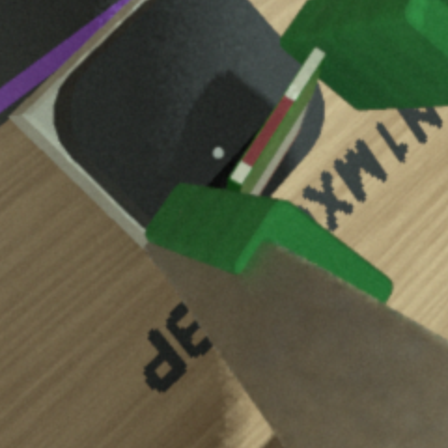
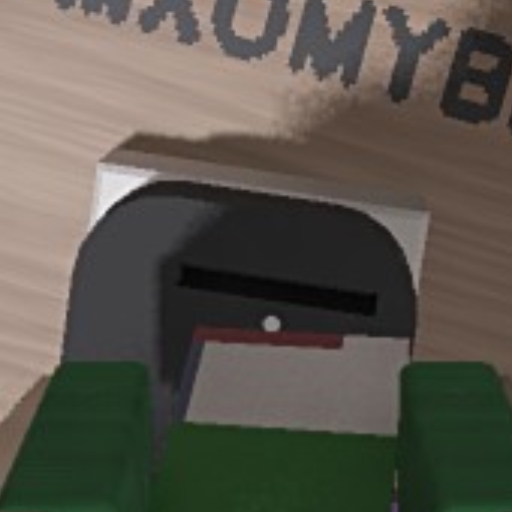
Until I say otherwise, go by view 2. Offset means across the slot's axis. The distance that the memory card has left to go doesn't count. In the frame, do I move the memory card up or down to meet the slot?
up

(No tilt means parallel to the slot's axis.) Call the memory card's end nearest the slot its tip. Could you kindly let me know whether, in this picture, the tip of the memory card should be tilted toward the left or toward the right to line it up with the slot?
The tip should be tilted toward the left.

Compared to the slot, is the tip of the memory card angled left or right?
Right.

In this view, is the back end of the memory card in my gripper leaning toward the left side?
Yes

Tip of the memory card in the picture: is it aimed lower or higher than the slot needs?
higher

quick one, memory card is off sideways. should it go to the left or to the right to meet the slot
to the left

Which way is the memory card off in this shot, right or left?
It's off to the right.

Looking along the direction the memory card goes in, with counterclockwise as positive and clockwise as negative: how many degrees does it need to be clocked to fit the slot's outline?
-8.5°

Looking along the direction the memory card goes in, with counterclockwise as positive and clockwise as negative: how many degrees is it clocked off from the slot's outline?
8.5°
